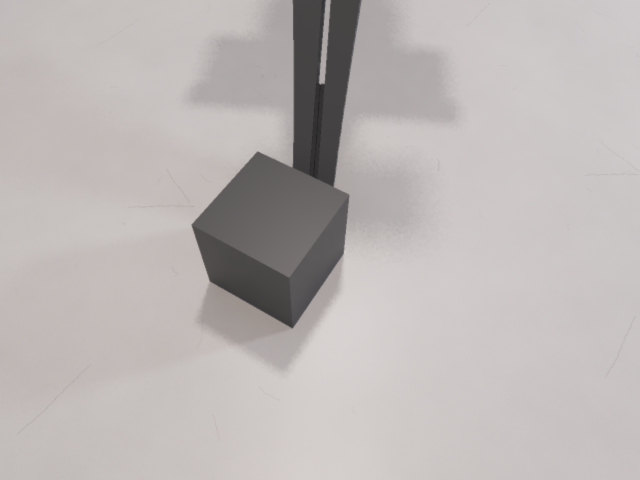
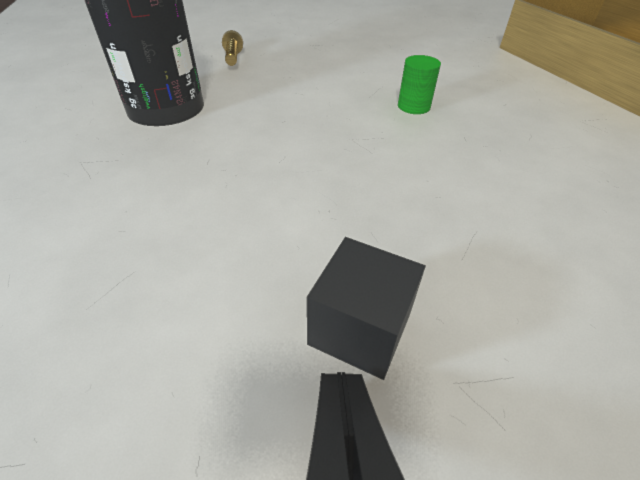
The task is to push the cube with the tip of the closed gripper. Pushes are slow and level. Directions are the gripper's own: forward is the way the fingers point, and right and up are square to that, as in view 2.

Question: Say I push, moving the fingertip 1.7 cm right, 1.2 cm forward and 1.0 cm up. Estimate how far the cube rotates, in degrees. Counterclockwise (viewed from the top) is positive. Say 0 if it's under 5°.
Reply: 22
